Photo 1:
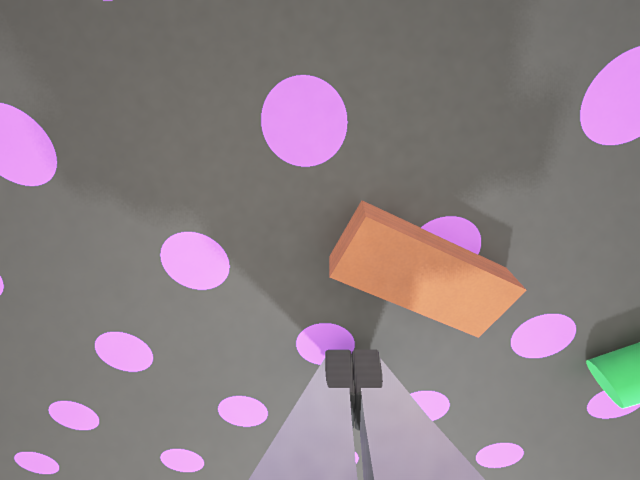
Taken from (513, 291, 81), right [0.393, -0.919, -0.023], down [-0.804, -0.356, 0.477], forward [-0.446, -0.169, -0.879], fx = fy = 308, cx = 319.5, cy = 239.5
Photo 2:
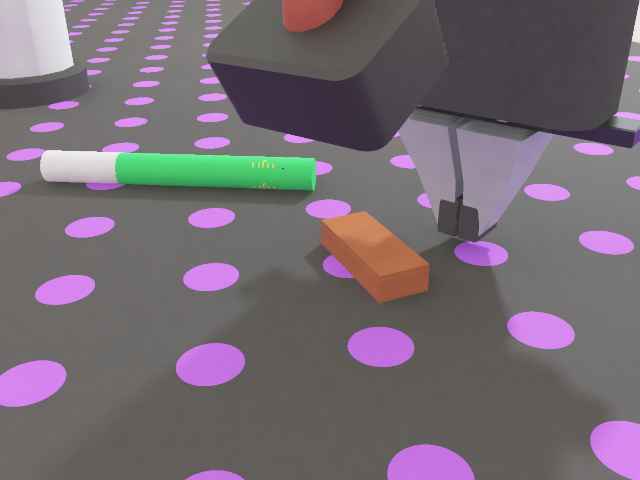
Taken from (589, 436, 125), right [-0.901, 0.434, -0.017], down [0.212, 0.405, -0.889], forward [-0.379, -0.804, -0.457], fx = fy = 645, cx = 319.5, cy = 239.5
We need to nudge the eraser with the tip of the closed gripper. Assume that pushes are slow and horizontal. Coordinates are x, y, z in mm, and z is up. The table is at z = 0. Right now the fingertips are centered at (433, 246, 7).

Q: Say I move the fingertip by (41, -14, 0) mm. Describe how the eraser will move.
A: It slides, and turns counterclockwise by about 30° (seen from above).

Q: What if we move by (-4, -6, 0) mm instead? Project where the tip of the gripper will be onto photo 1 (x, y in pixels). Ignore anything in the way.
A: (361, 379)
